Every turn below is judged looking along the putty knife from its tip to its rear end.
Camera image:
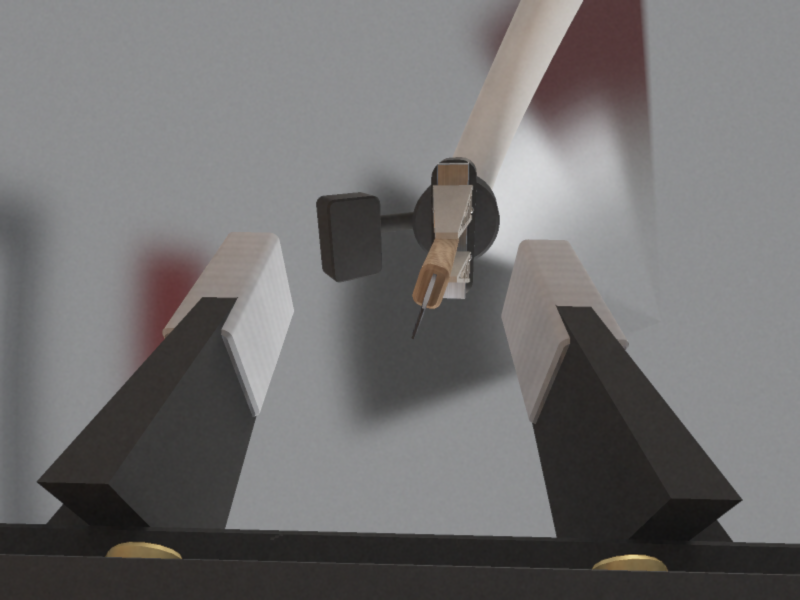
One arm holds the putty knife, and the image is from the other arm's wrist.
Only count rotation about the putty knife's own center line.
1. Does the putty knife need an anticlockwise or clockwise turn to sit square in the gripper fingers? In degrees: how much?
anticlockwise, 18°

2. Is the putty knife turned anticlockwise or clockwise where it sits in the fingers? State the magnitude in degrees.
clockwise, 18°
